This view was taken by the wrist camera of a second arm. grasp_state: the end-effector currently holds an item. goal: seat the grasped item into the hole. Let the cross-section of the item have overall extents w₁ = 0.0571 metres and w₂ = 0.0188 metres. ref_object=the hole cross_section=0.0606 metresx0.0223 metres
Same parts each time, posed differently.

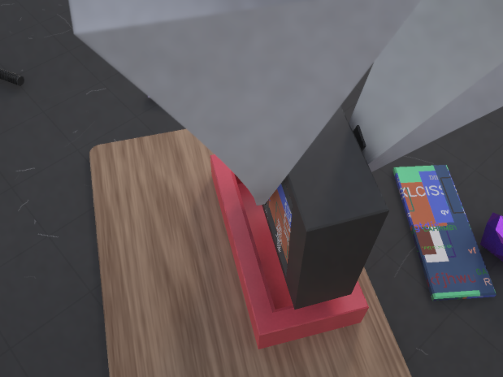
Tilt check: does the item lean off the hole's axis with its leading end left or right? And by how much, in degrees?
2 degrees right

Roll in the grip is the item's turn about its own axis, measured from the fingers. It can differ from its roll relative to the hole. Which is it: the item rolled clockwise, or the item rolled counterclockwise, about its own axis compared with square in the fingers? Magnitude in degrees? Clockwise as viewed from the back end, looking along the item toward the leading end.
0 degrees

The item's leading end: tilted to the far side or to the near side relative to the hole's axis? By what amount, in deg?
5 degrees to the far side

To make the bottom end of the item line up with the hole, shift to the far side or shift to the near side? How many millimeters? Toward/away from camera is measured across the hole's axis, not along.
4 mm to the far side

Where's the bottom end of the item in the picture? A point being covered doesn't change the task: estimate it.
(296, 224)

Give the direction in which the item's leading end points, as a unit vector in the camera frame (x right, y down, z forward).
[0.02, 0.50, 0.86]

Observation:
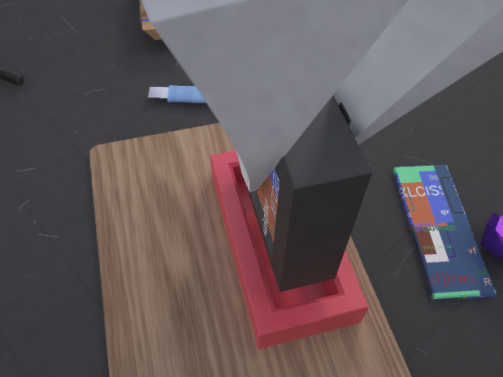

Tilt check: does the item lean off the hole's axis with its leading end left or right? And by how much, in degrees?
0 degrees

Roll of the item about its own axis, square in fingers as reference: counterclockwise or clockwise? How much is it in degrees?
9 degrees clockwise

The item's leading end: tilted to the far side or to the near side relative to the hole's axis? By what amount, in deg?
0 degrees

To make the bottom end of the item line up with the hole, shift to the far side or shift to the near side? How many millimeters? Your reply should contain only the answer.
1 mm to the near side

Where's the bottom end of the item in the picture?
(282, 213)

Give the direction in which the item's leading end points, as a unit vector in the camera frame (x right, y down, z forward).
[-0.02, 0.58, 0.82]
